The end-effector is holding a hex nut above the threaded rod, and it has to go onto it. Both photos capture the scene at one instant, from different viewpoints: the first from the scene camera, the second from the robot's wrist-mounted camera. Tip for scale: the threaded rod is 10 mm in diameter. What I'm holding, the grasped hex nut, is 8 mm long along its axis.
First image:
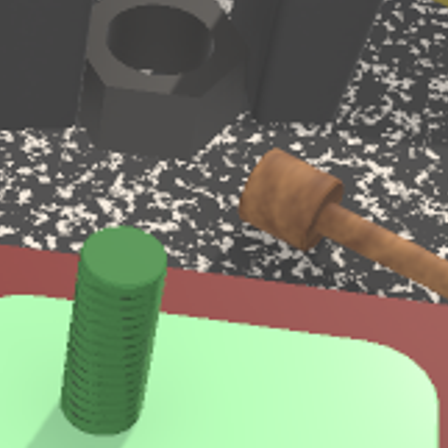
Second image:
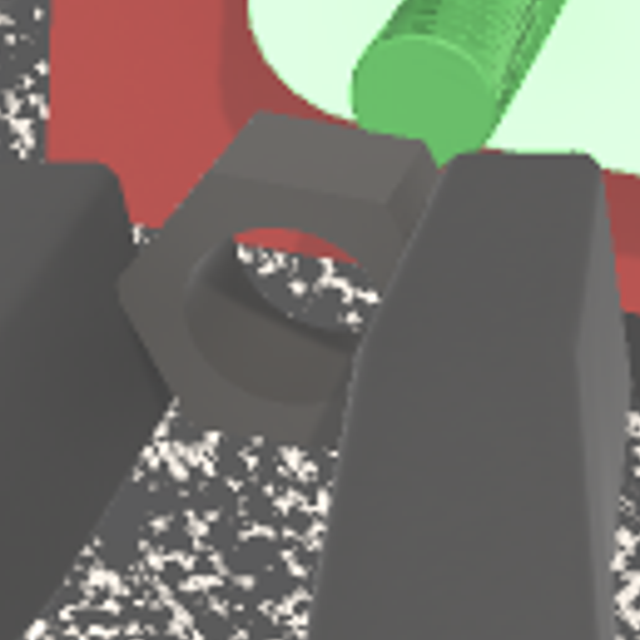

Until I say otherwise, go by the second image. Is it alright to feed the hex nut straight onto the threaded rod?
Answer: Yes. It's lined up and straight, so guide it straight on.
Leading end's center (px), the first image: [149, 105]
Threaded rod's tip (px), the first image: [124, 254]
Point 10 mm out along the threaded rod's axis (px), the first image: [134, 187]
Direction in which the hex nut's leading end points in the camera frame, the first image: [-0.04, 0.61, 0.79]
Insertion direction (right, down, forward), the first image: [-0.05, 0.61, 0.79]
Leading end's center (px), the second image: [332, 247]
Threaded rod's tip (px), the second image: [422, 103]
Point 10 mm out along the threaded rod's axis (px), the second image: [381, 166]
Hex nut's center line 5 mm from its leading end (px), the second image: [306, 288]
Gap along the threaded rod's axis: 21.2 mm
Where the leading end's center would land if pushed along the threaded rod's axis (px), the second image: [425, 103]
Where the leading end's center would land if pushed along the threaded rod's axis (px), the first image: [126, 254]
